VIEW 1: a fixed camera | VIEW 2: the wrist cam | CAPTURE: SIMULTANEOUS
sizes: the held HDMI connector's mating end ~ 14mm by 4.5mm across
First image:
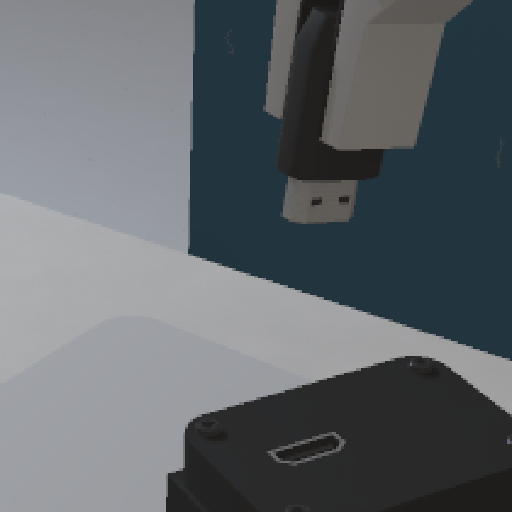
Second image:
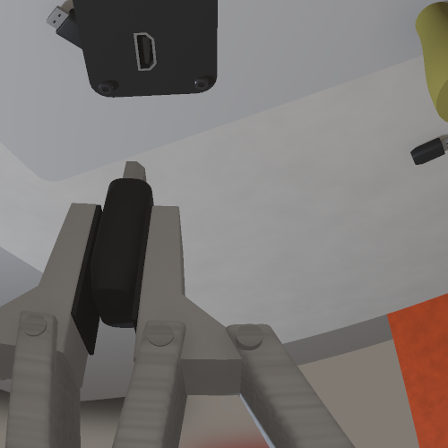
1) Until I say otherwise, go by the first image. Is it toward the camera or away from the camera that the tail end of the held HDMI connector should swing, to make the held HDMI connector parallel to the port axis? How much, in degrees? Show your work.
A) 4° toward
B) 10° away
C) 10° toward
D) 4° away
If it were straight, the held HDMI connector would be seen about 63° from end-on
It's seen about 73° from end-on
Its tail end leans 73 - 63 = 10° away from the camera, so its tip points toward the camera
Answer: C
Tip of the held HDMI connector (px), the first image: [319, 219]
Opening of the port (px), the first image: [309, 449]
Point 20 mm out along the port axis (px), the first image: [315, 364]
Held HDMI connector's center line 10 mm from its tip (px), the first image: [328, 167]
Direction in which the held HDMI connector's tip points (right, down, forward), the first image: [-0.11, 0.91, 0.39]
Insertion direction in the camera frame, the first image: [0.02, 0.85, 0.53]
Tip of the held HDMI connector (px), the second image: [138, 181]
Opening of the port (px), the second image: [145, 52]
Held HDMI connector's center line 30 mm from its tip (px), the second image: [121, 275]
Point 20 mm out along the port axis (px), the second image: [143, 93]
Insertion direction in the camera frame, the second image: [-0.11, -0.70, 0.70]
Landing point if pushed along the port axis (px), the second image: [144, 54]
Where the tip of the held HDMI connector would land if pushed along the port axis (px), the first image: [304, 449]

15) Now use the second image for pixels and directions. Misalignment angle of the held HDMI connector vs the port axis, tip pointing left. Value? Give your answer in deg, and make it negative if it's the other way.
-6
